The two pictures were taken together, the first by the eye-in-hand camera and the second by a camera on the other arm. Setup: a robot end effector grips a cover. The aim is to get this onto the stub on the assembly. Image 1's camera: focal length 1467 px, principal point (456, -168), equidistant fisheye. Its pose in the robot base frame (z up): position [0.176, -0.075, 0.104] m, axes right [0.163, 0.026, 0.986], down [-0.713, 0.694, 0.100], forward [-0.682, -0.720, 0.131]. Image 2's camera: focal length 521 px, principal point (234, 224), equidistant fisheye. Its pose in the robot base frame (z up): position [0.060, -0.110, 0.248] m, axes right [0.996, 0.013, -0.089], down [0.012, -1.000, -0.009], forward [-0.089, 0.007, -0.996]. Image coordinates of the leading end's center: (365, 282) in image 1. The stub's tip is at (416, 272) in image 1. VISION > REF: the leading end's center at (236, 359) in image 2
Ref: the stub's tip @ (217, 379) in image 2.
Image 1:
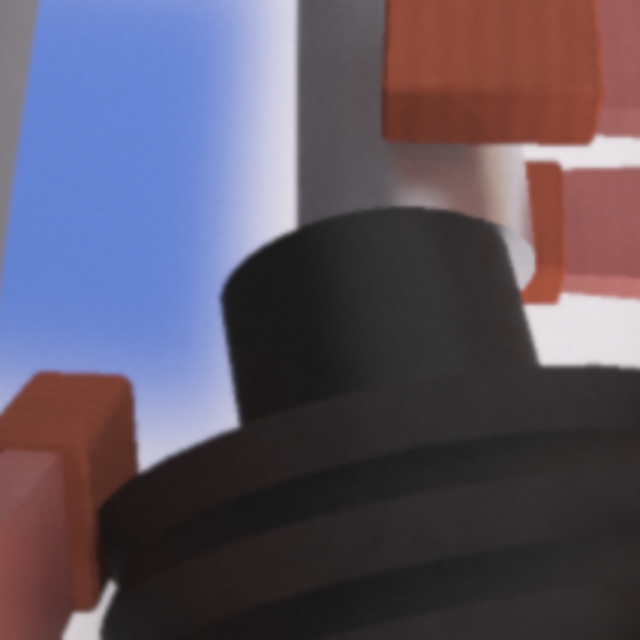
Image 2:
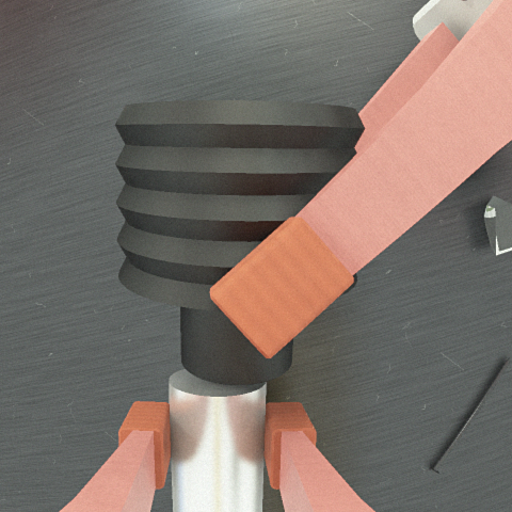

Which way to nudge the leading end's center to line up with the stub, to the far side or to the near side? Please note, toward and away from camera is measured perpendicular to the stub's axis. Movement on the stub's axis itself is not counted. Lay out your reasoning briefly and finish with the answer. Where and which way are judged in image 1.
Image 1: leading end at (365, 282), stub at (416, 272)
Image 2: leading end at (236, 359), stub at (217, 379)
Let g be the gap along the axis, d the offset away from image 1's camera, and s the offset to the right in image 1
s ≈ -5.1 mm
In image 1 it looks 0.7 mm out along the axis: 0.88 g + 0.48 d + 0.01 s = 0.7
In image 2 it looks 4.9 mm across the axis (right is positive): -1.0 d + 0.03 s = 4.9
Solving: g = 3.6 mm, d = -5.1 mm
Answer: Far side
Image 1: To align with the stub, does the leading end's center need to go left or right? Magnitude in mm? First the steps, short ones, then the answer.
Leading end at (365, 282), stub at (416, 272)
Gap along the axis ≈ 3.6 mm
Pushed straight on, it lands at (363, 250)
Its miss has a component of 51.1 px left
Scale that way ≈ 10.03 px/mm
Offset = 51.1 / 10.03 = 5.1 mm
Answer: Right, 5.1 mm
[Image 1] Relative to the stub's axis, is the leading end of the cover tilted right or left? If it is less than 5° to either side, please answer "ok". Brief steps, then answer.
Leading end at (365, 282)
30 mm back along its center line: (428, 569)
If it were straight, that would be at (377, 574)
The difference has a component of 51.6 px right
At about 11.51 px/mm, that's 51.6 / 11.51 = 4.5 mm
Its tail end leans asin(4.5 / 30) = 9° that way, so its leading end points left
Answer: Left
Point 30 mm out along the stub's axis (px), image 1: (433, 551)
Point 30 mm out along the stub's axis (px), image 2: (217, 260)
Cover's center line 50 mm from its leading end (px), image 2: (239, 163)
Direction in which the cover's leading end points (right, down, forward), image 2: [-0.01, 0.98, 0.18]
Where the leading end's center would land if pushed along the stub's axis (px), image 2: (236, 373)
